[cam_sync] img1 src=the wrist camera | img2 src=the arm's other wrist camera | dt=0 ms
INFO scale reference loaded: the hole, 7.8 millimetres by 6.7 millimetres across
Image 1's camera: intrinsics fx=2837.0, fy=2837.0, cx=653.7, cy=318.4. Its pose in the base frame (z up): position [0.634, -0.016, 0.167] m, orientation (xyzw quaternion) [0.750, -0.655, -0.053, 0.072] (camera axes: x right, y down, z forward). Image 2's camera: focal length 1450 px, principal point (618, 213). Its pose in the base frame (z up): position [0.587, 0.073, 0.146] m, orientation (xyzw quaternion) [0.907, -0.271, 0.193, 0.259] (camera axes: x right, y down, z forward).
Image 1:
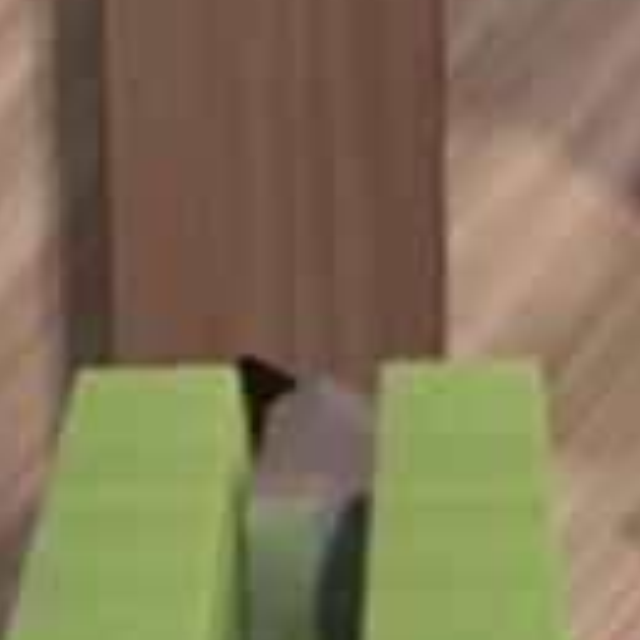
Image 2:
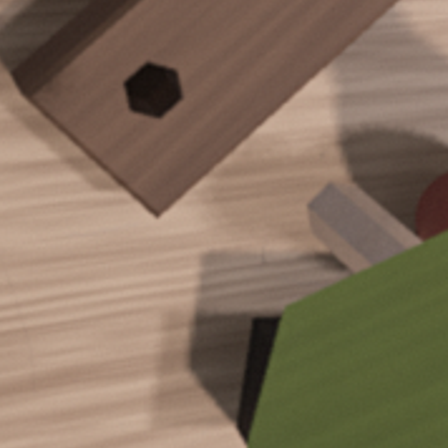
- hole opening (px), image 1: (251, 406)
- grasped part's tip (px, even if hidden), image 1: (324, 432)
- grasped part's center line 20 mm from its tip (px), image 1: (319, 497)
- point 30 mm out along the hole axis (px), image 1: (189, 509)
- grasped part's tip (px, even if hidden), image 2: (332, 208)
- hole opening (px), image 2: (153, 90)
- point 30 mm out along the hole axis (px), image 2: (219, 173)
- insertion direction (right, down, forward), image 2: [-0.49, -0.36, 0.79]
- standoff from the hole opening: 36.6 mm
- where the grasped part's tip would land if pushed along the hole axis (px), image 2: (237, 105)
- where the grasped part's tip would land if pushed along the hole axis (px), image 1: (375, 320)

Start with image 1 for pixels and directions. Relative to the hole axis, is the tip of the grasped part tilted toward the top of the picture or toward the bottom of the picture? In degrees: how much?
3° down

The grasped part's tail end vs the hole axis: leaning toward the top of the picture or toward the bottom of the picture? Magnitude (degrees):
3° up

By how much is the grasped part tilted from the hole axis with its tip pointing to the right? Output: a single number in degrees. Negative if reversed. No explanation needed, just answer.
-5

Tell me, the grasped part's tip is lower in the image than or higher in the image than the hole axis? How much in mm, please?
6.2 mm higher

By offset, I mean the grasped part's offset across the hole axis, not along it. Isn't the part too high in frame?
Yes

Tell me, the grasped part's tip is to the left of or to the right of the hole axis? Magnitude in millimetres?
8.9 mm right

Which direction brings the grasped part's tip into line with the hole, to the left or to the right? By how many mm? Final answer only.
8.9 mm left

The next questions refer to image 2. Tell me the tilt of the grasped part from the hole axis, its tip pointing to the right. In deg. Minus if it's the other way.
-5

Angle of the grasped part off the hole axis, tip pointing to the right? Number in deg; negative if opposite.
-5
